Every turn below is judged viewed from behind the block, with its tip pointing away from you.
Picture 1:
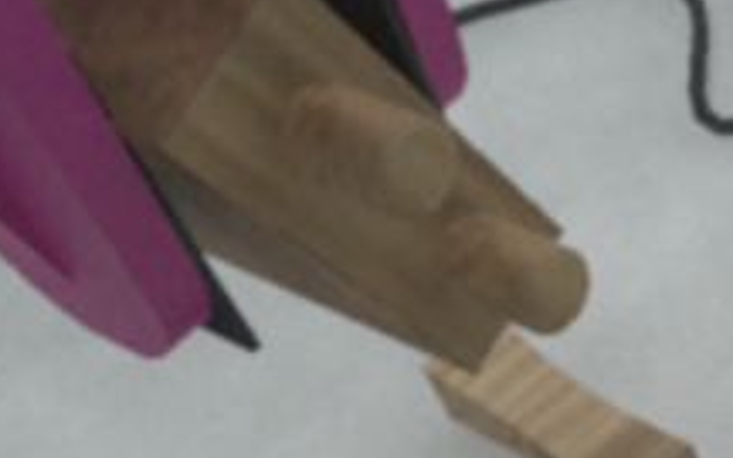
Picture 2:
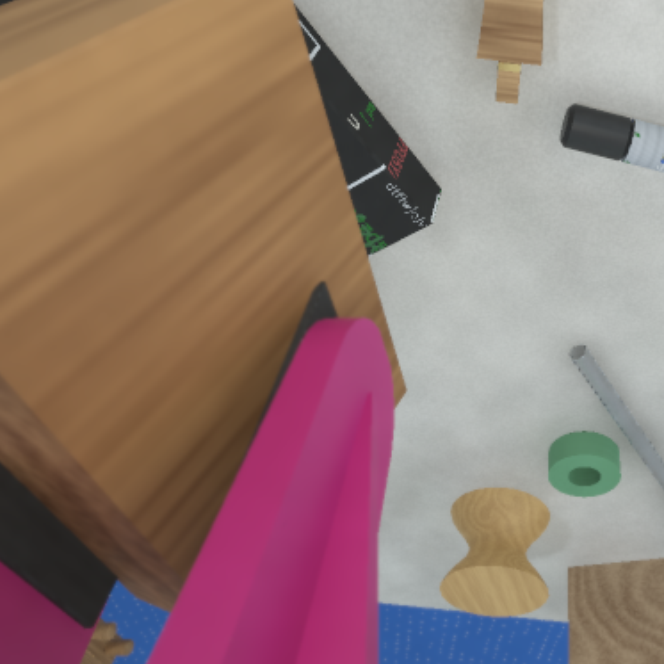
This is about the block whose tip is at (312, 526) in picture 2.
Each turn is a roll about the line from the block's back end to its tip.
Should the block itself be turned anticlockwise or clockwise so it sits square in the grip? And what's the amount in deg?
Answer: Anticlockwise, 19°
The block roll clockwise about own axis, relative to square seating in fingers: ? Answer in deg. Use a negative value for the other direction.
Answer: +19
